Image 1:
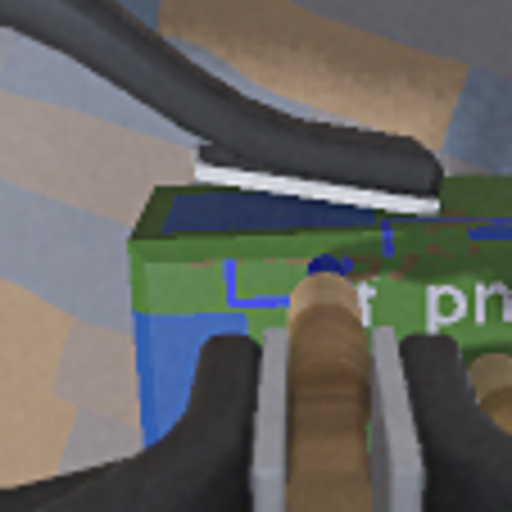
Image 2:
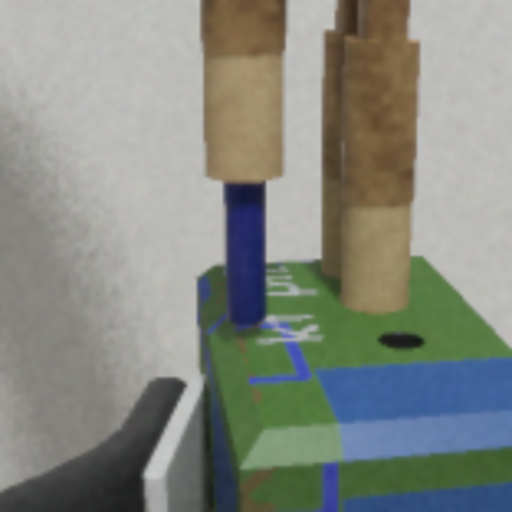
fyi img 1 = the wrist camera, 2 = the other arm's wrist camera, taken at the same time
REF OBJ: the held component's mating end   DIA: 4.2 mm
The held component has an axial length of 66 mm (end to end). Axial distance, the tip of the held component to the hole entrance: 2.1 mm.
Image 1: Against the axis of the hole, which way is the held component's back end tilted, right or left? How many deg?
Left, 1 deg

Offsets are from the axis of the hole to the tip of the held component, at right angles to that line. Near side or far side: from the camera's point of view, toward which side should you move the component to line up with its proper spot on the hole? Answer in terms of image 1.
Far side

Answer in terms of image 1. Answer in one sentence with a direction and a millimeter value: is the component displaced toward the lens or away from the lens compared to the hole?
It is displaced 15.8 mm toward the lens.
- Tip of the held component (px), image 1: [324, 271]
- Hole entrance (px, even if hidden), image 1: [298, 389]
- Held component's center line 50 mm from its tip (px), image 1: [327, 423]
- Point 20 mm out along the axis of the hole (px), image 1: [298, 452]
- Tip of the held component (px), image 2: [246, 318]
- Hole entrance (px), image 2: [401, 340]
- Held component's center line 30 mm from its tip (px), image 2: [243, 25]
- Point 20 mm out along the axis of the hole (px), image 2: [409, 150]
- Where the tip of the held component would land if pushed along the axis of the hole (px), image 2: [247, 336]
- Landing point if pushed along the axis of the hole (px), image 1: [324, 266]
